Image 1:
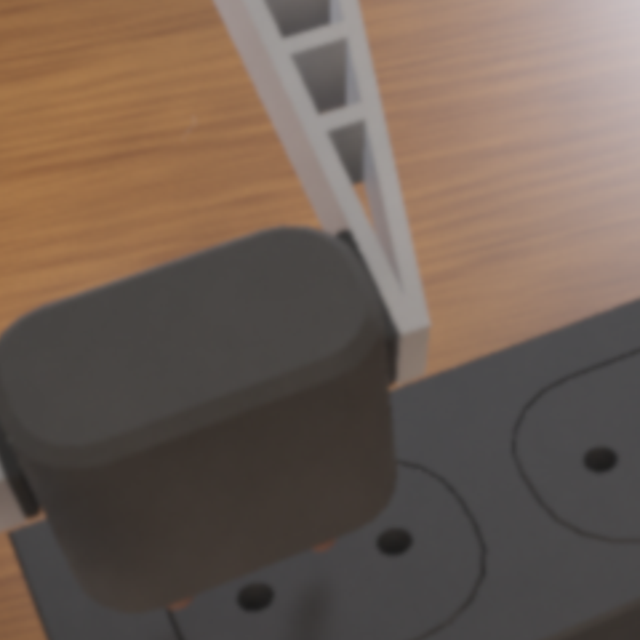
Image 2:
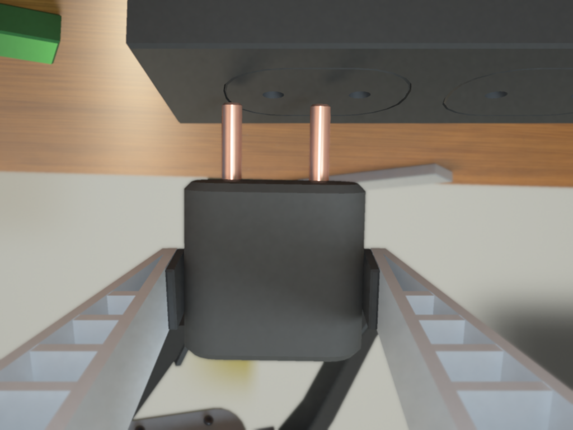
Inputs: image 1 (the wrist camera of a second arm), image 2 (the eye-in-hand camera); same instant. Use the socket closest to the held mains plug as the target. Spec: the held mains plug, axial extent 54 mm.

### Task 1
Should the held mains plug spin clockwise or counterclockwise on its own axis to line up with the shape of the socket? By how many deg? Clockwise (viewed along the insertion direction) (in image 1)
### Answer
0°

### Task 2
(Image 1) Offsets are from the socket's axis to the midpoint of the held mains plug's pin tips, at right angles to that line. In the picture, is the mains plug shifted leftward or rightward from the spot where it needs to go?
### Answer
It's shifted leftward.

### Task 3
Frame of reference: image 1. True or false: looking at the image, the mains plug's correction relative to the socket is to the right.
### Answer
True

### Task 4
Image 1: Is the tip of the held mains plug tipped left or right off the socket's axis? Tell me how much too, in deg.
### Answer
Left, 1°

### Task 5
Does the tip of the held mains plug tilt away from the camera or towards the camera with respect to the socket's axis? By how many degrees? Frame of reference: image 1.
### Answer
Away, 13°

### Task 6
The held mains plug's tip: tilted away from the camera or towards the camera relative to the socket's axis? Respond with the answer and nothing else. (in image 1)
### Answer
Away
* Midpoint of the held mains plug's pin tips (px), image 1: [249, 566]
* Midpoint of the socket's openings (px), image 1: [325, 569]
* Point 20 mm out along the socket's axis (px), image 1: [300, 467]
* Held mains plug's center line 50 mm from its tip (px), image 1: [191, 354]
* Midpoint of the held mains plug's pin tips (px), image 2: [276, 103]
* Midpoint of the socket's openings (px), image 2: [316, 94]
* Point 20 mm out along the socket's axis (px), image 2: [317, 184]
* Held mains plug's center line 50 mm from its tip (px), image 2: [273, 330]
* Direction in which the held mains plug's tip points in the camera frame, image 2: [0.02, -0.99, -0.11]
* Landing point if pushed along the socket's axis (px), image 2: [276, 90]
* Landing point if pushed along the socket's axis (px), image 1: [253, 580]

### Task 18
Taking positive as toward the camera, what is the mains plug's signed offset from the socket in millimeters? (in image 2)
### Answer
+2.9 mm

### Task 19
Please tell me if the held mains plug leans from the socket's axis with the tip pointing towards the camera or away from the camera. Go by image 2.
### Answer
Towards

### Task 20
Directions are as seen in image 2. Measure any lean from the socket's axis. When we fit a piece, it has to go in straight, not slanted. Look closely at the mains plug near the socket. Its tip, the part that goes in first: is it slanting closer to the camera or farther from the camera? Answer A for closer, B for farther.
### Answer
A
